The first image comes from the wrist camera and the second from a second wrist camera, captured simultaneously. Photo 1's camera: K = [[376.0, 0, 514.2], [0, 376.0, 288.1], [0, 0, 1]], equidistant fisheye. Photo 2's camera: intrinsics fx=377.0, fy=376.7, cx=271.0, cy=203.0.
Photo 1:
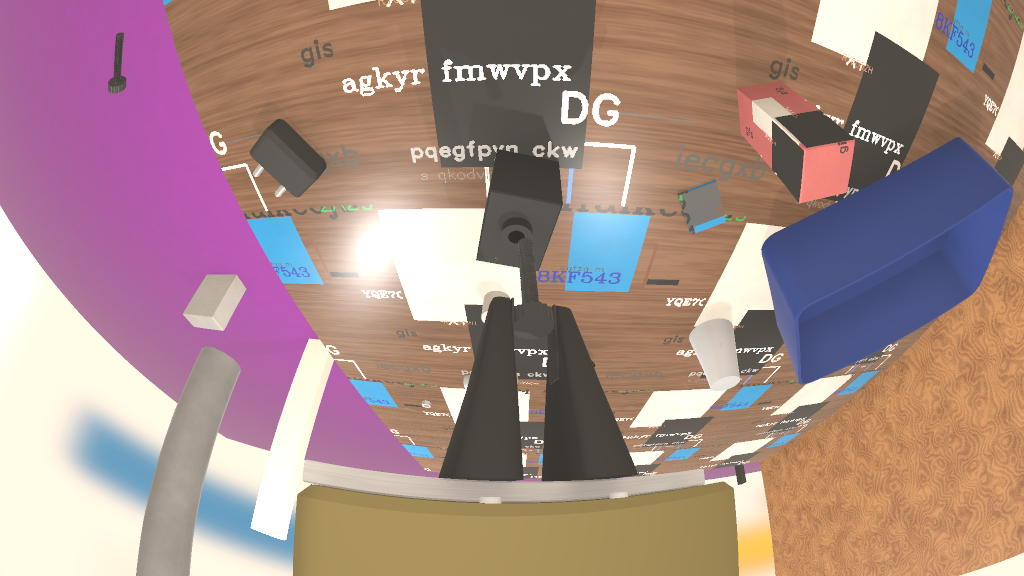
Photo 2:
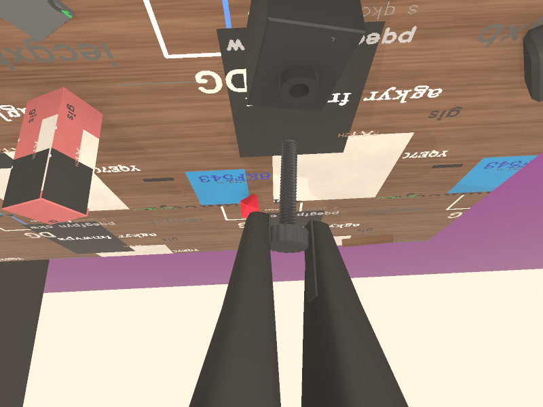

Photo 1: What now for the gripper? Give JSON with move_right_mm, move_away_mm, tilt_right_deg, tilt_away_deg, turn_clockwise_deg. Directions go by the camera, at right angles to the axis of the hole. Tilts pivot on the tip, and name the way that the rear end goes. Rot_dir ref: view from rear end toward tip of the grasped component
{"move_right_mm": -3.7, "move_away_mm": 10.6, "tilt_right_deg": -5, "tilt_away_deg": -1, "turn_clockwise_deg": 0}
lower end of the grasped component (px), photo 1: [525, 242]
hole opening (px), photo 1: [516, 237]
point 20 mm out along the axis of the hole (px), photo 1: [514, 269]
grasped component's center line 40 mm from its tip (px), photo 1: [532, 327]
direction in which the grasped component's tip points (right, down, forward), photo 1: [-0.04, -0.77, 0.64]
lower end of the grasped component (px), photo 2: [289, 143]
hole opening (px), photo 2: [299, 90]
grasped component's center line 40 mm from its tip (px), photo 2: [286, 246]
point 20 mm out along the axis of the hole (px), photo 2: [303, 138]
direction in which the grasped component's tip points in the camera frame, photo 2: [0.04, -0.91, 0.40]
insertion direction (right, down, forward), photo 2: [-0.05, -0.92, 0.38]
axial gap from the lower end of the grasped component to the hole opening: 15.5 mm
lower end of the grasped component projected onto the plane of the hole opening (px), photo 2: [287, 109]
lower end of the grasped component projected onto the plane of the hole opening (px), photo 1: [526, 218]
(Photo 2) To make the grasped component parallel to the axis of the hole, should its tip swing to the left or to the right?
left
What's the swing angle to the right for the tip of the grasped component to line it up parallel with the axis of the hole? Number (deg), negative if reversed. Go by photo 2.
-5
